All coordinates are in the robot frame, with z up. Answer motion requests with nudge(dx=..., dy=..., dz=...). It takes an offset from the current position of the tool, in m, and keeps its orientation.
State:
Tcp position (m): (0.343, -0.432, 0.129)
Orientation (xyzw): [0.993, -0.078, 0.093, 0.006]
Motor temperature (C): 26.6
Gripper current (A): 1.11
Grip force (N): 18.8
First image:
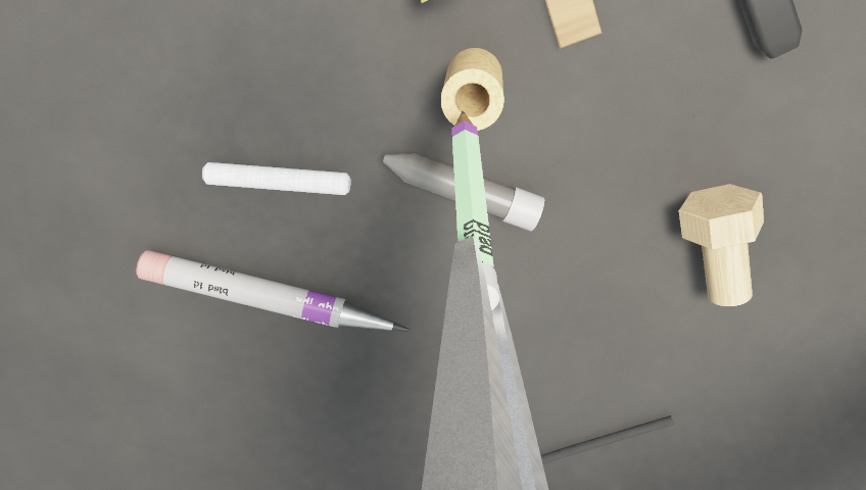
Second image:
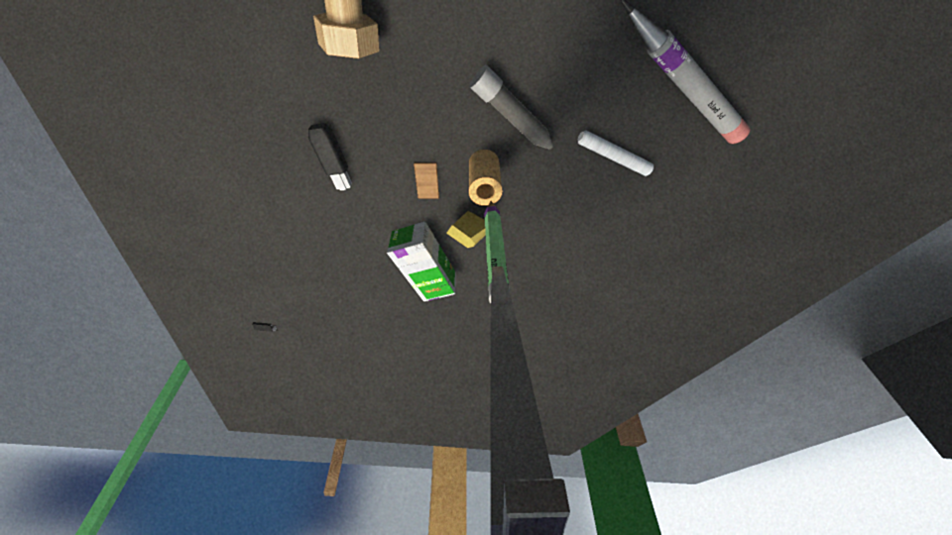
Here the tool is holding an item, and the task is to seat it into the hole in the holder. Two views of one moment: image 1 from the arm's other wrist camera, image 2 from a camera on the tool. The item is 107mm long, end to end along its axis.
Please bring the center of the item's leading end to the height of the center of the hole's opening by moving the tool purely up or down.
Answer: nudge(dx=0.000, dy=0.000, dz=-0.011)
